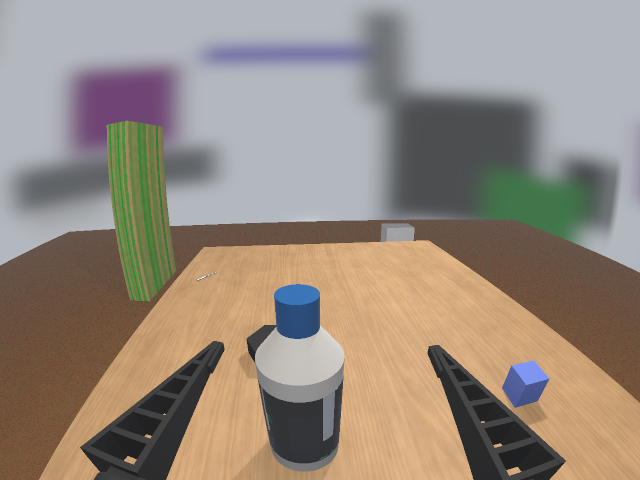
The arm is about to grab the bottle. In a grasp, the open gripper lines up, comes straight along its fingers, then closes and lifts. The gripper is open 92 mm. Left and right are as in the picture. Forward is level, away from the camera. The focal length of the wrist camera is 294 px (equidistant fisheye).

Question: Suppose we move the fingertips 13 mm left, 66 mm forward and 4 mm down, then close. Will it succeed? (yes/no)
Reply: yes
